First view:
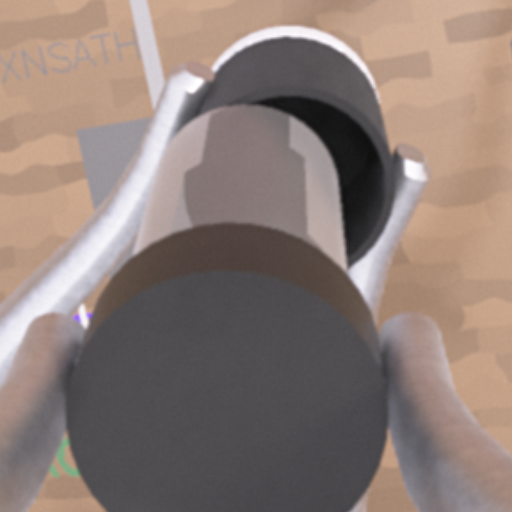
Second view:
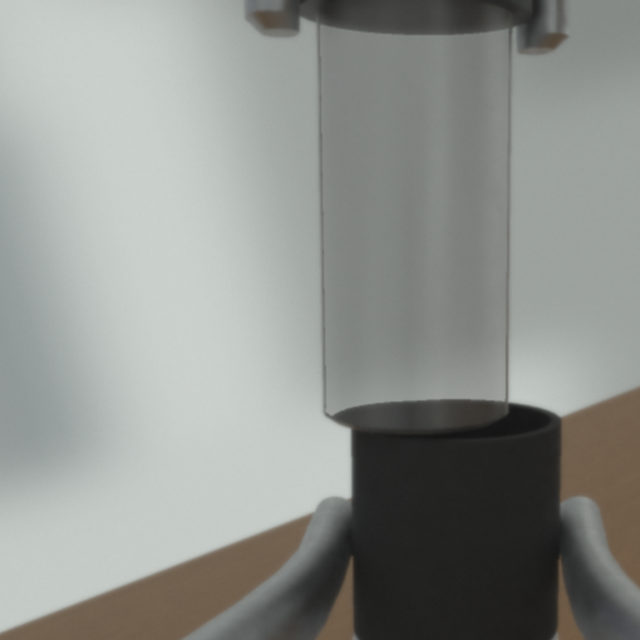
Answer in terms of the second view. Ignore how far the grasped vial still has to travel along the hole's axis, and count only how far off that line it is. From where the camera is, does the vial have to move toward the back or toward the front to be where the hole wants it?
back

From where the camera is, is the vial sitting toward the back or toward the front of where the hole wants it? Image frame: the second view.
front

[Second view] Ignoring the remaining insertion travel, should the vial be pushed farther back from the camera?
Yes.

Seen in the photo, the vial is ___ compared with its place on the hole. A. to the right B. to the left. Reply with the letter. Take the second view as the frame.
B
